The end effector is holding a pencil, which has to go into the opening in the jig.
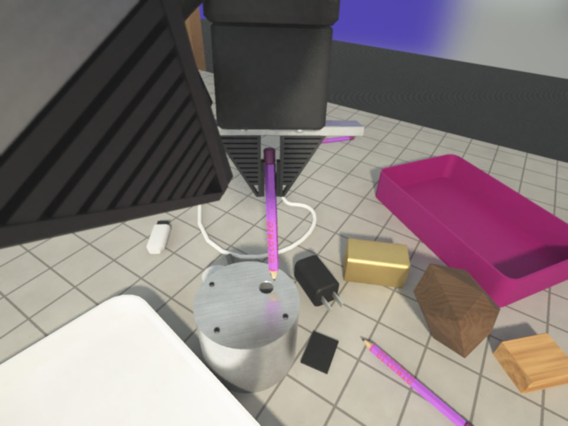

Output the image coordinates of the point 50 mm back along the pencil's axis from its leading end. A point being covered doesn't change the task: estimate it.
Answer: x=272, y=221
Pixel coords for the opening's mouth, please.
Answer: x=266, y=287
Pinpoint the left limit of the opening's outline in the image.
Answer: x=258, y=287
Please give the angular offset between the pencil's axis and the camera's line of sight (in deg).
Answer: 57°
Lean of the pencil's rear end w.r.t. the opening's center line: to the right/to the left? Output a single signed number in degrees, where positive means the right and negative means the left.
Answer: -2
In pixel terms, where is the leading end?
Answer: x=274, y=280
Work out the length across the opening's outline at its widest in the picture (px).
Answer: 15 px
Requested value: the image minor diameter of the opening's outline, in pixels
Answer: 12 px
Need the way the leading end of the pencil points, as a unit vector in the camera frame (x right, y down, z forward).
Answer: [0.02, 0.93, 0.37]
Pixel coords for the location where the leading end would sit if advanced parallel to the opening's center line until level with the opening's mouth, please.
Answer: x=274, y=286
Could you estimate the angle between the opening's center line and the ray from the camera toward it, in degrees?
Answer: 39°
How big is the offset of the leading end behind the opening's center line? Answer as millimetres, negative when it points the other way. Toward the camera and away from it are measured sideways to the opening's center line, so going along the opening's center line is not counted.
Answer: 0
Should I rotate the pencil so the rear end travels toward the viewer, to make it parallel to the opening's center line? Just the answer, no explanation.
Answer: Yes
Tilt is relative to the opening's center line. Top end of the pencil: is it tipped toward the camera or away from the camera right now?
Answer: away
